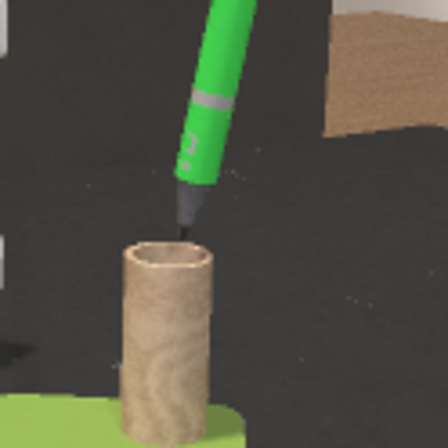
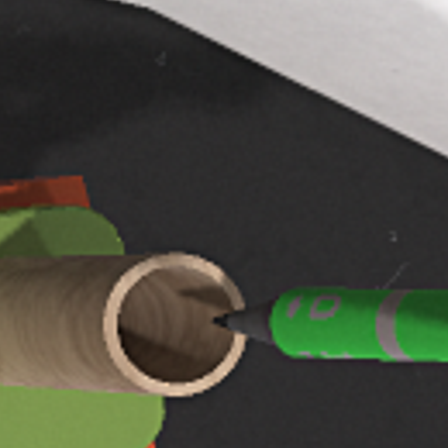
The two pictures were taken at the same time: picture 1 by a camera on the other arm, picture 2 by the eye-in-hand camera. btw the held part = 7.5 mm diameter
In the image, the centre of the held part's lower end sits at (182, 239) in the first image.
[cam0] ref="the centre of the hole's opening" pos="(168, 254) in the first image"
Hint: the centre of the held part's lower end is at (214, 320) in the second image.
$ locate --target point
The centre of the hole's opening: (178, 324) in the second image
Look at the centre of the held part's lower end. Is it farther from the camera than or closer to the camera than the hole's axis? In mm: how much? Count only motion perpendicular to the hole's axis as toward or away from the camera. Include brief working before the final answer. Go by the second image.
The second image: leading end at (214, 320), hole at (178, 324)
The first image: leading end at (182, 239), hole at (168, 254)
Let g be the gap along the axis, d the offset away from the second image's camera, and s the offset downward in the second image
s ≈ -0.5 mm
In the second image it looks 3.4 mm out along the axis: 0.51 g + 0.86 d = 3.4
In the first image it looks 2.7 mm out along the axis: 0.95 g - 0.08 d - 0.29 s = 2.7
Solving: g = 2.9 mm, d = 2.2 mm
So: 2.2 mm farther

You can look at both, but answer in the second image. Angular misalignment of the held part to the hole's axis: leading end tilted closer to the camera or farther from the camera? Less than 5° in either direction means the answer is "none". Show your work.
Leading end at (214, 320)
20 mm back along its center line: (358, 323)
If it were straight, that would be at (330, 322)
The difference has a component of 29.3 px farther from the camera
At about 8.48 px/mm, that's 29.3 / 8.48 = 3.5 mm
Its back end leans asin(3.5 / 20) = 10° that way, so its leading end points closer to the camera
So: Closer

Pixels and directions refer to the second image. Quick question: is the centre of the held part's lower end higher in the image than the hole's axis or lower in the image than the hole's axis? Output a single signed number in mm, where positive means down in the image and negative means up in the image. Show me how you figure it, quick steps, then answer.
Leading end at (214, 320), hole at (178, 324)
Gap along the axis ≈ 2.9 mm
Pushed straight in, it lands at (198, 320)
Its miss has a component of 4.6 px up in the image
Scale that way ≈ 8.93 px/mm
Offset = 4.6 / 8.93 = 0.5 mm
So: -0.5
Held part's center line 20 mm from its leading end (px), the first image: (205, 134)
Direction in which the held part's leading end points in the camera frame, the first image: [-0.17, 0.94, 0.29]
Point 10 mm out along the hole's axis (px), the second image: (234, 326)
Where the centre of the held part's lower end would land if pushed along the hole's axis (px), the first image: (181, 255)

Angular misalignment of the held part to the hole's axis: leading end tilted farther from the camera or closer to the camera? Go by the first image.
Farther

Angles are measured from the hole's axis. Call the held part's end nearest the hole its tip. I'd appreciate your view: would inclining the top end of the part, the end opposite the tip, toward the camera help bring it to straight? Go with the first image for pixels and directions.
No
